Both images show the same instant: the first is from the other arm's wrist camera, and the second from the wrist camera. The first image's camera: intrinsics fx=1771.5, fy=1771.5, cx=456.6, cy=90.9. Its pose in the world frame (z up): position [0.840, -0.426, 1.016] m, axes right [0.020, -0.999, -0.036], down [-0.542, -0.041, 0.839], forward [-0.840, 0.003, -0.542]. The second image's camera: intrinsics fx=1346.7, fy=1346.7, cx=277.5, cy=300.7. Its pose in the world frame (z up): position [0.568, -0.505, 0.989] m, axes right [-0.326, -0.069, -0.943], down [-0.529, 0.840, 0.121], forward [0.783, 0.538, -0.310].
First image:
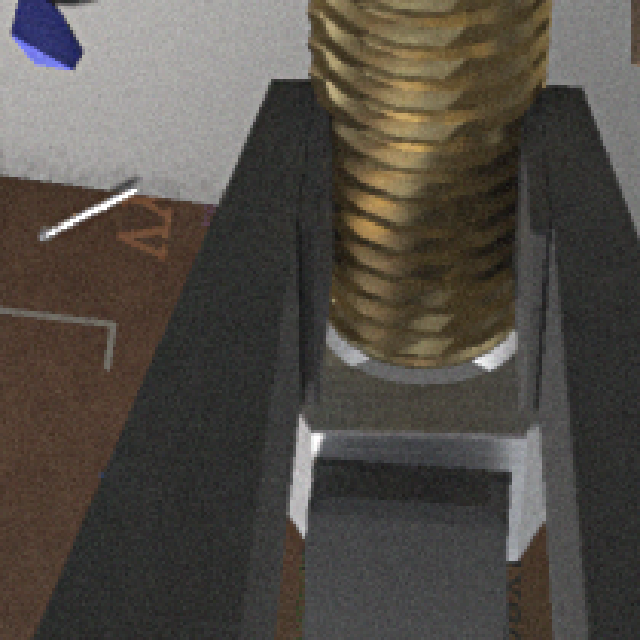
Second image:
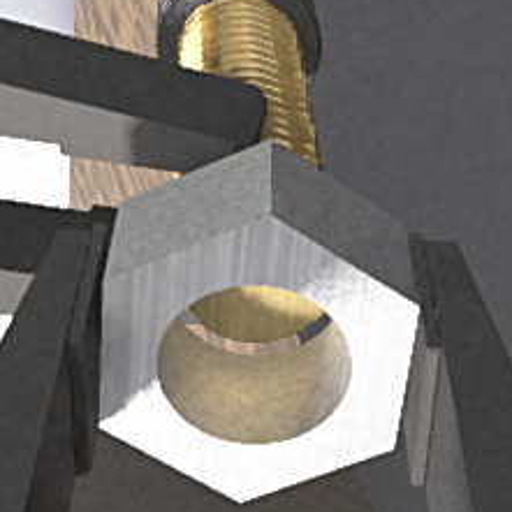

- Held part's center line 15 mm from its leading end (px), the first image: (419, 411)
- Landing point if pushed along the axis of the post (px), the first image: (423, 293)
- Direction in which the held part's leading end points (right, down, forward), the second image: [0.00, -0.54, 0.84]
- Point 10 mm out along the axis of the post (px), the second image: (261, 325)
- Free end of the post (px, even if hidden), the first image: (423, 292)

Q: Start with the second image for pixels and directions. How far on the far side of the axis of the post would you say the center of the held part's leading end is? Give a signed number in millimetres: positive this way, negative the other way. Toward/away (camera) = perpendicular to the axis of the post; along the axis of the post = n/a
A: 0
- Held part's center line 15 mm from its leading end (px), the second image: (254, 357)
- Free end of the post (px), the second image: (257, 277)

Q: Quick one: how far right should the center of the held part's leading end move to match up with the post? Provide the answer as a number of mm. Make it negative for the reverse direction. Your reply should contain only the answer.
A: 0

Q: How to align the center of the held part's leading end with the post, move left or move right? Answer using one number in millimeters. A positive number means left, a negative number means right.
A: 0

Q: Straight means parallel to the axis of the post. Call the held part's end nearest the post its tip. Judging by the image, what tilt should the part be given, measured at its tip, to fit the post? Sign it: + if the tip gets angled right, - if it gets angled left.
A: -3°

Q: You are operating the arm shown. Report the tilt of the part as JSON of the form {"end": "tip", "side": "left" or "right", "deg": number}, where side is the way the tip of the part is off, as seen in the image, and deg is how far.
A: {"end": "tip", "side": "right", "deg": 3}
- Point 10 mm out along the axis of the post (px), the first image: (421, 362)
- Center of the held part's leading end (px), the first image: (423, 301)
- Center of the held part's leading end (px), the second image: (256, 282)
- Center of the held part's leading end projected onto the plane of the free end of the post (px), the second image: (256, 277)

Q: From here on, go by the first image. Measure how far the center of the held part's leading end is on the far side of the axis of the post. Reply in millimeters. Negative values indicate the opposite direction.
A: 0
